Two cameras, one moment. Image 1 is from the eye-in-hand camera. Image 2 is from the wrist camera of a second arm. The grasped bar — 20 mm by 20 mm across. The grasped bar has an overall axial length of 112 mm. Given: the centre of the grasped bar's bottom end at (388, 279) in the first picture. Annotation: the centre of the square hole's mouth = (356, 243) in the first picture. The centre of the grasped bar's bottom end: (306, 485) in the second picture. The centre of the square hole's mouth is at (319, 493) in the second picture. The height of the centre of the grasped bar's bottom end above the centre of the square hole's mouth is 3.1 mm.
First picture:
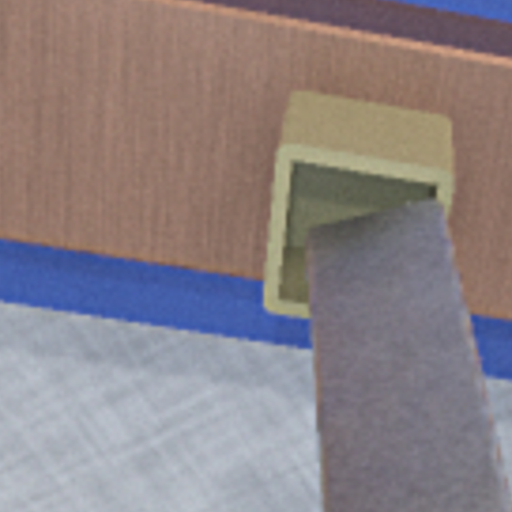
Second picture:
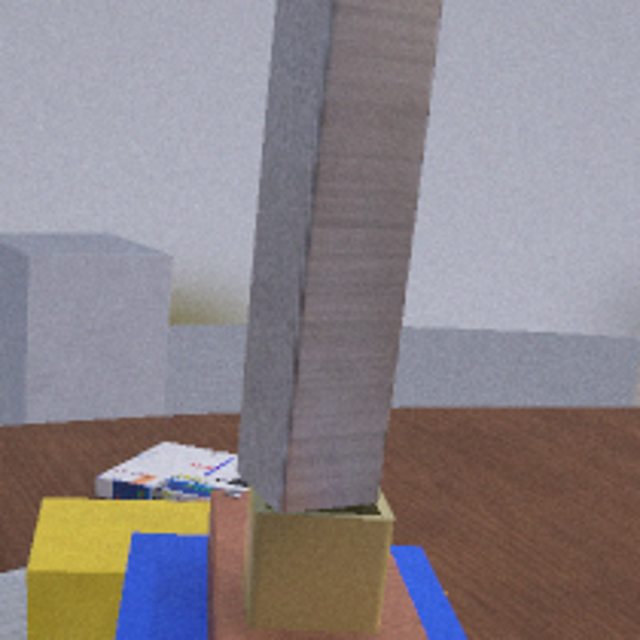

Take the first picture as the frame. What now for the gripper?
Tilt the grasped bar's back end 5° left, pivoting on its tip. Twist it 21° clockwise, as seen from its back end. Shift the grasped bar 5 mm left and 4 mm closer to the camera. Then push it straight in.
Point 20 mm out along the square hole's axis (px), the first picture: (351, 304)
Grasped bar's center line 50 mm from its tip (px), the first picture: (416, 463)
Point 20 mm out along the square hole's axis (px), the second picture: (329, 389)
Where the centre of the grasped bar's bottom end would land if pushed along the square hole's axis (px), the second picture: (304, 502)
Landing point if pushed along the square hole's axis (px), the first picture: (388, 270)
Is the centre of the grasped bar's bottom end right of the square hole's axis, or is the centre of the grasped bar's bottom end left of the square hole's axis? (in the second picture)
Left
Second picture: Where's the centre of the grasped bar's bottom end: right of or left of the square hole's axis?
Left
